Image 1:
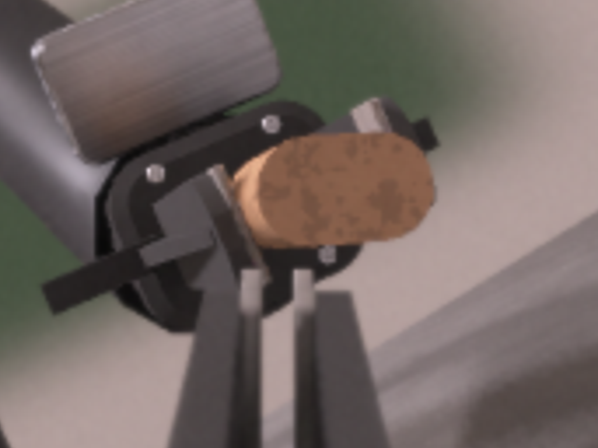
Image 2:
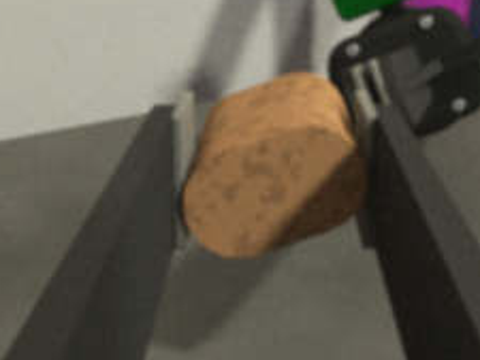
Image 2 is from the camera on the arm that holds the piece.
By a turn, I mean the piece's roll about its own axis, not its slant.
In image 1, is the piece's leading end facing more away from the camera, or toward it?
Toward

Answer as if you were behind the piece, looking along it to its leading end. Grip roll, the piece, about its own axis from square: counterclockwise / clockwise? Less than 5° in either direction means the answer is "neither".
Counterclockwise

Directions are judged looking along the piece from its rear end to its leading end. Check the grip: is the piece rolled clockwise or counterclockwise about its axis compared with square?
Counterclockwise
